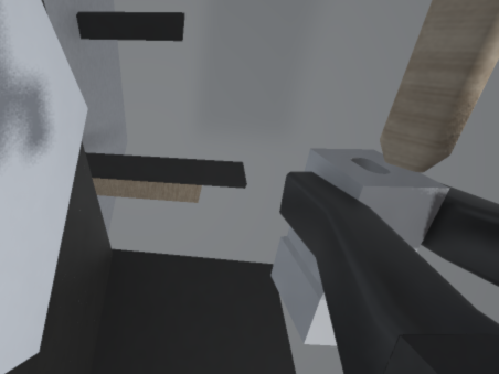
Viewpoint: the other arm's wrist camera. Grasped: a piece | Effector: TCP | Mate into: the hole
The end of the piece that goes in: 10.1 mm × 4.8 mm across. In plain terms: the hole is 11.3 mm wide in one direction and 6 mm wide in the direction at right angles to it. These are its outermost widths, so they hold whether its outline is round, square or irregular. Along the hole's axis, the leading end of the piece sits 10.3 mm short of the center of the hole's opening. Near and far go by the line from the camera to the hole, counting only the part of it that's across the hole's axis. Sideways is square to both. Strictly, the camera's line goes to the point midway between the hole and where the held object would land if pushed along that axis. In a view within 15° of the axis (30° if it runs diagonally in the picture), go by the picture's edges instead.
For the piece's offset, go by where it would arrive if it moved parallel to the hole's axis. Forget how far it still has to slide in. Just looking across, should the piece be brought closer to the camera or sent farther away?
farther away

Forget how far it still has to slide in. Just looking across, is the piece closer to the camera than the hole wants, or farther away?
closer

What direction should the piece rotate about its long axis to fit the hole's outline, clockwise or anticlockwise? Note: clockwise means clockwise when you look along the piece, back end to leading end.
clockwise

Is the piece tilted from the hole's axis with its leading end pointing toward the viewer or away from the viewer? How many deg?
toward, 0.4°

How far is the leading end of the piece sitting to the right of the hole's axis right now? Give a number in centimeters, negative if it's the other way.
0.58
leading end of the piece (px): [403, 165]
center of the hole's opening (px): [369, 165]
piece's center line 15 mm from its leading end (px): [438, 87]
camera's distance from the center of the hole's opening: 10.1 cm
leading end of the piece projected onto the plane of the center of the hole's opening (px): [384, 210]
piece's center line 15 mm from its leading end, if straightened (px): [437, 87]
